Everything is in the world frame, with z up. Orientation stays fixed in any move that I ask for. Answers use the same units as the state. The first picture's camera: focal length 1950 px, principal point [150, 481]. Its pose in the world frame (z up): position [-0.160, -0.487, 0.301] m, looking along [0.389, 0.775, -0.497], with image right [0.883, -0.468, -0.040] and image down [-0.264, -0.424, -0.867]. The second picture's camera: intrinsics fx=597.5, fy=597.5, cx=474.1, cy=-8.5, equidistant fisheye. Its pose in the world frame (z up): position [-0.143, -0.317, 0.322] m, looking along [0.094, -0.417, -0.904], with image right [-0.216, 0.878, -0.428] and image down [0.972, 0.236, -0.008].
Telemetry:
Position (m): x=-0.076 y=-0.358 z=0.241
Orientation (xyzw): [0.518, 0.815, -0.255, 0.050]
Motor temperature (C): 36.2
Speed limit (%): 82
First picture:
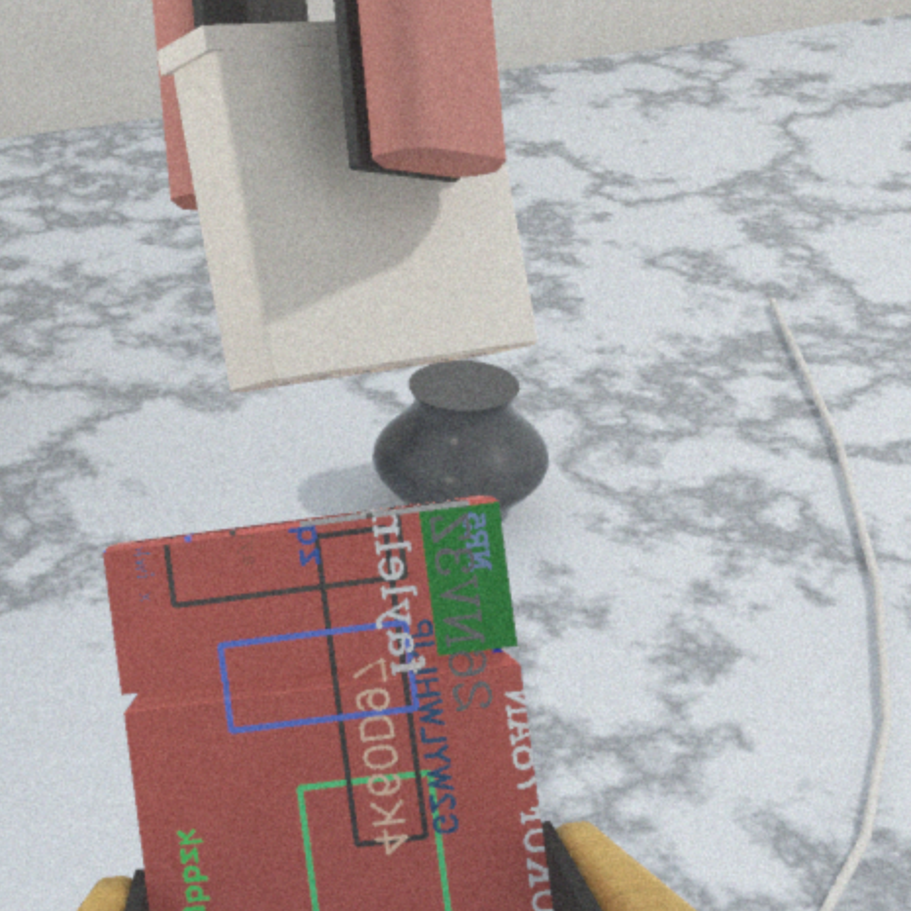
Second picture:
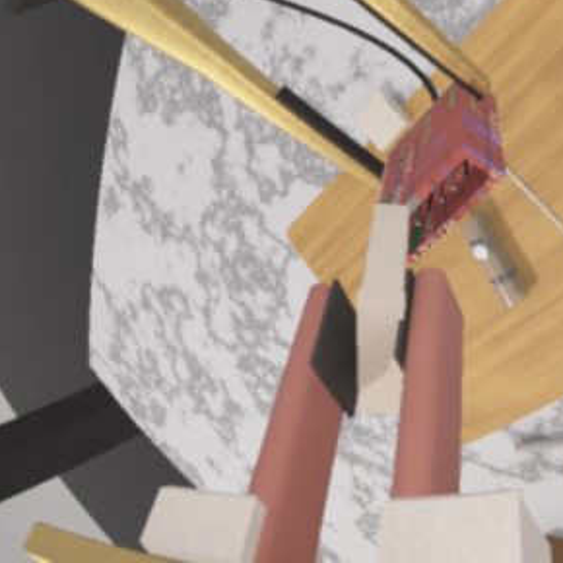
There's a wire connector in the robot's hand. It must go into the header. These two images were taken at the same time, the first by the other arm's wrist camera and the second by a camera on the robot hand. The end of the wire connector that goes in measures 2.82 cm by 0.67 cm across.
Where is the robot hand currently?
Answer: x=-0.076 y=-0.358 z=0.241
